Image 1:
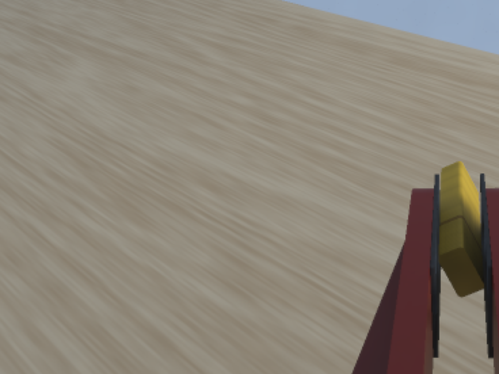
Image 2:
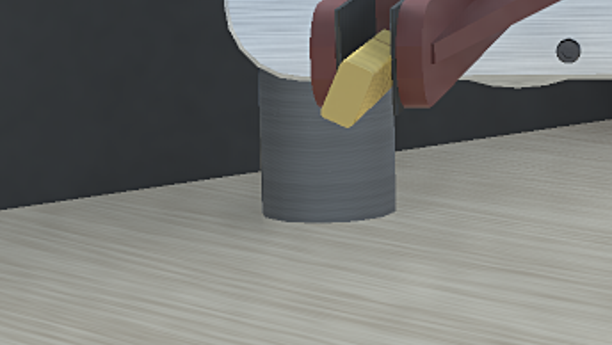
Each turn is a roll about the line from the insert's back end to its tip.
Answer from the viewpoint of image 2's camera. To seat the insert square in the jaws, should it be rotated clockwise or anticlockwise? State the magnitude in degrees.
anticlockwise, 24.7°
